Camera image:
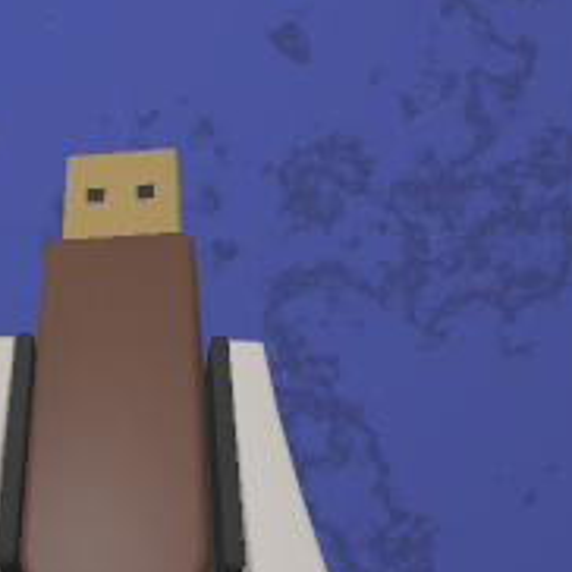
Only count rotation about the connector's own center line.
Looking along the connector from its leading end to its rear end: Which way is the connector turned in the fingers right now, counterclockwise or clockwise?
Clockwise
